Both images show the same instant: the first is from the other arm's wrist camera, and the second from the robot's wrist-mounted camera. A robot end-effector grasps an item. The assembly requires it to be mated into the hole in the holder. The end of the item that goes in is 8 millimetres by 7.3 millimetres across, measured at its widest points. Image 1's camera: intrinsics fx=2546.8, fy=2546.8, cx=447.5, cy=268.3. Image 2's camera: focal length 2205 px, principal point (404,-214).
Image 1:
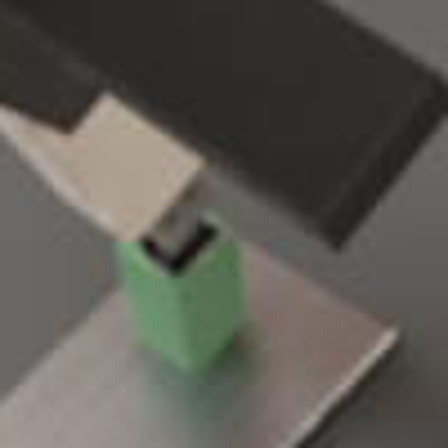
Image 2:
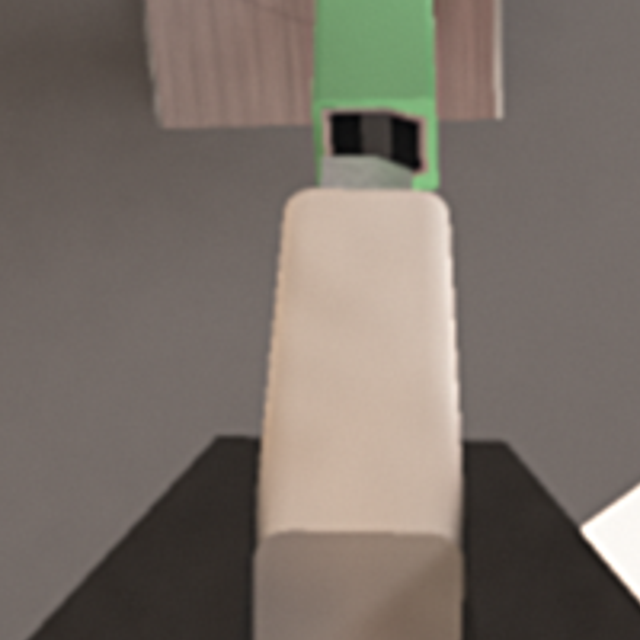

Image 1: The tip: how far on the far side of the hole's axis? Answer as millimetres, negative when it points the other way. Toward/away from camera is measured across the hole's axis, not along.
-0.8

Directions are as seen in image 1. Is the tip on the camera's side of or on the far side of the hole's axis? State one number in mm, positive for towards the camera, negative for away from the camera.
0.8

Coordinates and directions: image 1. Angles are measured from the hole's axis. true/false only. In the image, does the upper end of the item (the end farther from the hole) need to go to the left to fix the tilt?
false

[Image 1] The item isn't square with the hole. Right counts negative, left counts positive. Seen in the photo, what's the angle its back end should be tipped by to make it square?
-15°

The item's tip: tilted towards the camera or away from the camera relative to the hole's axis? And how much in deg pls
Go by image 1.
away, 13°

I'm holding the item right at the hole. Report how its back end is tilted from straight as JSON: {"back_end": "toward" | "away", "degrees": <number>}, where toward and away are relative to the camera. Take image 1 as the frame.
{"back_end": "toward", "degrees": 13}
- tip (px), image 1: (172,210)
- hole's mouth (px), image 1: (176,239)
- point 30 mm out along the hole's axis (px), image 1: (147,67)
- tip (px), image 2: (366,200)
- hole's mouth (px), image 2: (375,146)
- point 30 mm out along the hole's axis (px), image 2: (376,447)
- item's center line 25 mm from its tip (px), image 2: (363,369)
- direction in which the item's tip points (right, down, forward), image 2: [-0.01, -0.29, 0.96]
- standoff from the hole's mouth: 6.5 mm
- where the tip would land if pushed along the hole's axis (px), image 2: (367,142)
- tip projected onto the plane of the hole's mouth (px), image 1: (178,244)

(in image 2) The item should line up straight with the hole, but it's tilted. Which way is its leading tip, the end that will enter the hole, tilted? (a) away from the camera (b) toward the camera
a

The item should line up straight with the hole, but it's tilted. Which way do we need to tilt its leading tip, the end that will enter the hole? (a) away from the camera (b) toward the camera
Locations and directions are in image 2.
b
